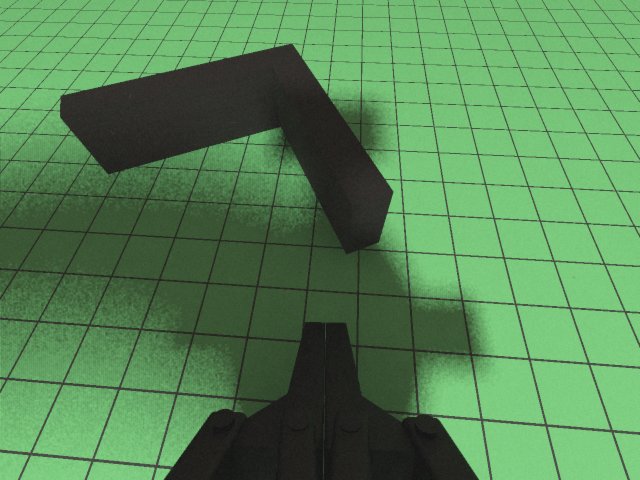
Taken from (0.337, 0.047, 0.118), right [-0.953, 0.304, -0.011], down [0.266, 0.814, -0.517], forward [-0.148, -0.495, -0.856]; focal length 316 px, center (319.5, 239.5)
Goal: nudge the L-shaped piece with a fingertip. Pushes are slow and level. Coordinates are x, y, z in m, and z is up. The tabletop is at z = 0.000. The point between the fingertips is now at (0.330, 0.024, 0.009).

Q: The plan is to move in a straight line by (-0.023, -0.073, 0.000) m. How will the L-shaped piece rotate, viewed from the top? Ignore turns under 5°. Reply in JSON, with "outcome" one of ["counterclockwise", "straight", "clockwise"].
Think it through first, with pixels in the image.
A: The push goes from (325, 347) to (323, 175).
In the image, it goes mostly up.
The center of mass is at (252, 127). Projected to the push's height, it's at (255, 141).
The push's line passes right of the center of mass.
Pushing up, right of the center of mass, turns it counterclockwise.
Answer: {"outcome": "counterclockwise"}

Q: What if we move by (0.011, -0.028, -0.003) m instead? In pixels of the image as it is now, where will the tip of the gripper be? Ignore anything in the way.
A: (276, 285)
